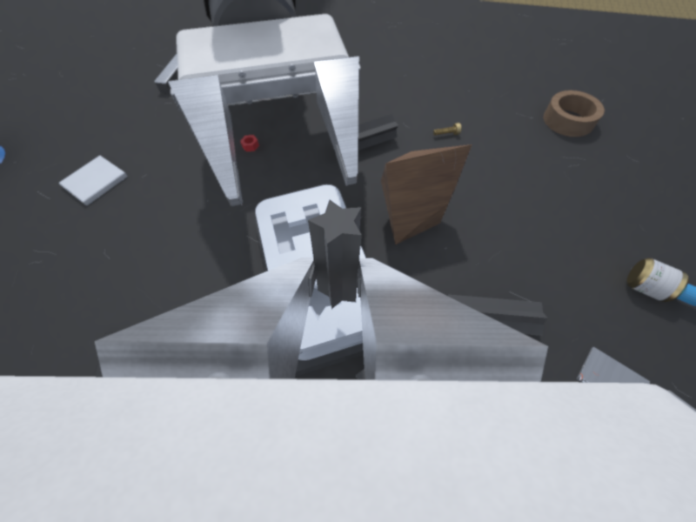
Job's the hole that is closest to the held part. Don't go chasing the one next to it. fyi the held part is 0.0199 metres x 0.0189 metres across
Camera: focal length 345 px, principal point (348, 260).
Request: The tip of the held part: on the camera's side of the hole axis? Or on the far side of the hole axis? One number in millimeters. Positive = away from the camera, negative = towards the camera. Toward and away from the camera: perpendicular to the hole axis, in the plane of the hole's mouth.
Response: -10.9
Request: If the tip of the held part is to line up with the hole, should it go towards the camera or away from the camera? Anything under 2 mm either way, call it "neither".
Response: Away
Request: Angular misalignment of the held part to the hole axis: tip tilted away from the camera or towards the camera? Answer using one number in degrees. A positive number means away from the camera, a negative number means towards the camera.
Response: 0
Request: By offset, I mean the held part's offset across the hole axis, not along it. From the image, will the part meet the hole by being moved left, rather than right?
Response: Yes
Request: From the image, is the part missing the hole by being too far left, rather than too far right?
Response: No
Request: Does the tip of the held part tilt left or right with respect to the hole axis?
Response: Left
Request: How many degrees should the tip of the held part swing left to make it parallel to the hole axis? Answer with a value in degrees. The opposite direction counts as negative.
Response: -2
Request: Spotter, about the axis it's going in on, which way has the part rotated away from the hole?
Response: Clockwise
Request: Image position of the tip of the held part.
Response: (338, 290)
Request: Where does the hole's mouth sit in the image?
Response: (319, 297)
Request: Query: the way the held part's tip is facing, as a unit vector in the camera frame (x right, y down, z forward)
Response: [-0.01, 0.52, 0.85]
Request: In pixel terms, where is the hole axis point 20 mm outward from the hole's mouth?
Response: (315, 281)
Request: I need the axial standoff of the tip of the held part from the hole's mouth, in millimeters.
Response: 26.2 mm
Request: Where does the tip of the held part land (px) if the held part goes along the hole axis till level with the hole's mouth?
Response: (341, 311)
